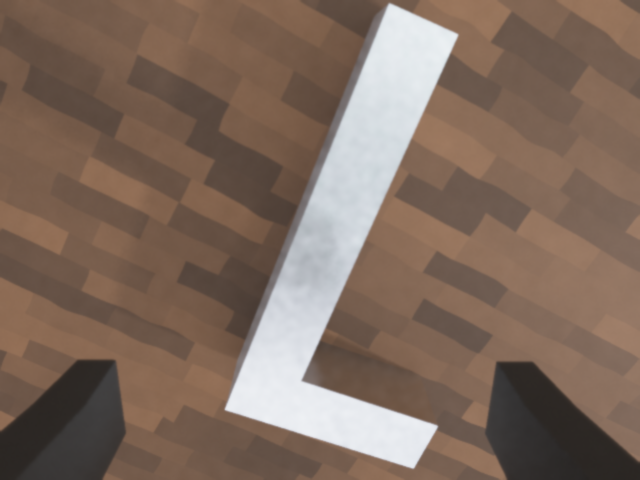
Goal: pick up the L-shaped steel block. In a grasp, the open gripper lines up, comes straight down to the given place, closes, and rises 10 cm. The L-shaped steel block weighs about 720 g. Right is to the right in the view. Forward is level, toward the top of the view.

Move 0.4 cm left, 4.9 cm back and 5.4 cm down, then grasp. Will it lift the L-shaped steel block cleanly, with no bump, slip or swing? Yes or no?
No

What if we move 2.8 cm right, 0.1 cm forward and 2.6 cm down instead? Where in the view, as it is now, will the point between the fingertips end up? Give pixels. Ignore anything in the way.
[404, 337]

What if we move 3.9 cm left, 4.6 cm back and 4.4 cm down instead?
[198, 430]
